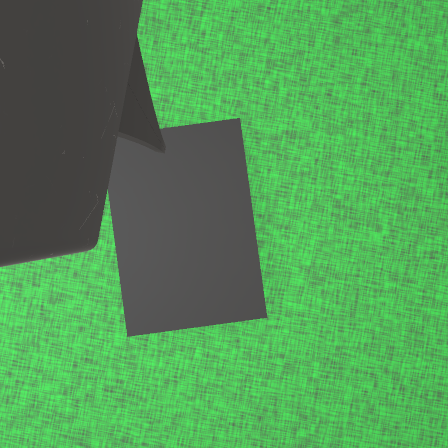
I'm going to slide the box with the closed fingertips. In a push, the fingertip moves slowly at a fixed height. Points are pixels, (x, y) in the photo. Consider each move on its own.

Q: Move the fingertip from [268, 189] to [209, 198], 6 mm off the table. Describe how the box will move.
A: It slides, and turns counterclockwise by about 10° (seen from above).

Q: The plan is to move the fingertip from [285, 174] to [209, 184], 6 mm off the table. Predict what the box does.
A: It slides, and turns counterclockwise by about 15° (seen from above).

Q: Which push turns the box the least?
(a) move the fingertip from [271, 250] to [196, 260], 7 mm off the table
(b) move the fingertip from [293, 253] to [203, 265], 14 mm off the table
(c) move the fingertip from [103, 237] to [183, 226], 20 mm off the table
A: (c)
